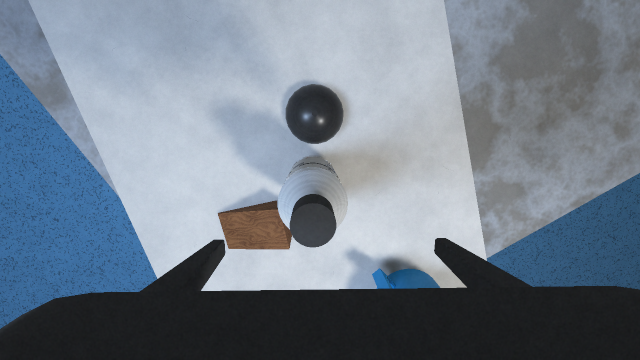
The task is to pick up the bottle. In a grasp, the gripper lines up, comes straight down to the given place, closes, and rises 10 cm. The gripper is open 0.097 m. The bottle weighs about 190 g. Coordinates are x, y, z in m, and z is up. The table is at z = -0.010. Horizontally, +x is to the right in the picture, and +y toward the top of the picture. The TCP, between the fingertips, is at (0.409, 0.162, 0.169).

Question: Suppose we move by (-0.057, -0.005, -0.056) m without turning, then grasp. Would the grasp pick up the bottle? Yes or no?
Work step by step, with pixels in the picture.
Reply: Open fingertips: (166, 216) and (312, 216)
Their height above the table: 0.123 m
Way in: a finger hits the bottle at (318, 223).
Answer: No

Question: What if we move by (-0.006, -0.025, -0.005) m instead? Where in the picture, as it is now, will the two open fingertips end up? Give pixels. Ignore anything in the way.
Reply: (219, 289) and (413, 286)

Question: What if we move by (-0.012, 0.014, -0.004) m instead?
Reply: (199, 215) and (408, 214)

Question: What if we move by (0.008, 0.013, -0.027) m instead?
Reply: (254, 202) and (427, 202)

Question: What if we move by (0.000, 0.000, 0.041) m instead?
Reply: (179, 308) and (496, 304)

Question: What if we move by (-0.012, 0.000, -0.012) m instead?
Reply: (208, 236) and (400, 235)

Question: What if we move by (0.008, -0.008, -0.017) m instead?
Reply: (251, 246) and (432, 244)

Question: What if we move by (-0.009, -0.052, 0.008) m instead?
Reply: (207, 357) and (413, 353)

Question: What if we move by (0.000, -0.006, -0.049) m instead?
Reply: (250, 221) and (398, 220)
